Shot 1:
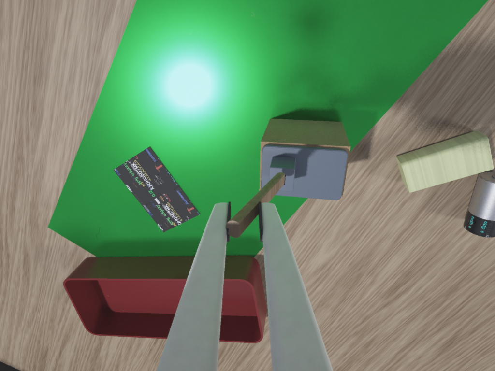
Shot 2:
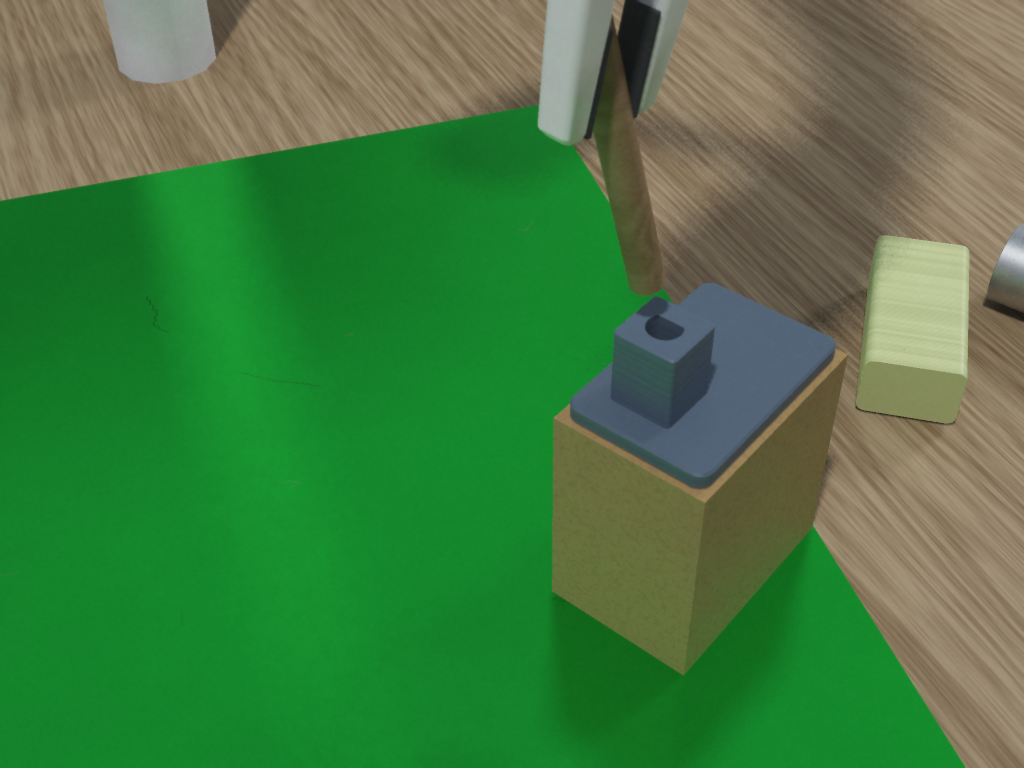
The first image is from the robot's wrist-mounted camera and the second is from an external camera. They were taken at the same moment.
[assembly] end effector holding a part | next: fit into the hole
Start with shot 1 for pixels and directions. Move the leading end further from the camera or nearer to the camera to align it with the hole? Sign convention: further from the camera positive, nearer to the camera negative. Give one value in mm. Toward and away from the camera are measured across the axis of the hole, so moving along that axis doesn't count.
5.4

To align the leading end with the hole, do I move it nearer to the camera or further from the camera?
Further

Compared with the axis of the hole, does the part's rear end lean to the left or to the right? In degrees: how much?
Left, 13.1 degrees

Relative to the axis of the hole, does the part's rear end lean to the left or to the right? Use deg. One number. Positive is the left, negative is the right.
13.1

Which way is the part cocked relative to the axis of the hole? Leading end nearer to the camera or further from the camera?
Further

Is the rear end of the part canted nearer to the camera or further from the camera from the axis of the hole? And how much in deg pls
Nearer, 4.1 degrees

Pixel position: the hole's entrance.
(281, 179)

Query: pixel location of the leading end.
(281, 178)

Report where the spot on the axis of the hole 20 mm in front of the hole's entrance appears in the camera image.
(279, 193)

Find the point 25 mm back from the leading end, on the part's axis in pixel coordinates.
(268, 192)

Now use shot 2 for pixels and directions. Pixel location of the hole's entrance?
(664, 327)

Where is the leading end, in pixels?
(647, 281)

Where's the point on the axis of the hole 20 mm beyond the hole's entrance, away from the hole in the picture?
(670, 254)

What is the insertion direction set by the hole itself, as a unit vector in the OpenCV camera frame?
[0.02, 0.73, 0.68]

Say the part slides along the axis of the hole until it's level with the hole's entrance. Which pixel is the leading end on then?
(645, 316)

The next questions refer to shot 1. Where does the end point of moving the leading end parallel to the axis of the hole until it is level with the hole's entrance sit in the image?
(282, 172)

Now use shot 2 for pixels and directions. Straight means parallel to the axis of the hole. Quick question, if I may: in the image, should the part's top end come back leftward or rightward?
It should come back 11.2° rightward.

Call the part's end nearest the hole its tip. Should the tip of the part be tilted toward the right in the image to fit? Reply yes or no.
no

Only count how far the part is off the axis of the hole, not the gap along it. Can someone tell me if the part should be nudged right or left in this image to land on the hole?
It should be nudged right.

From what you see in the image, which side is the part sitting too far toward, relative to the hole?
The left
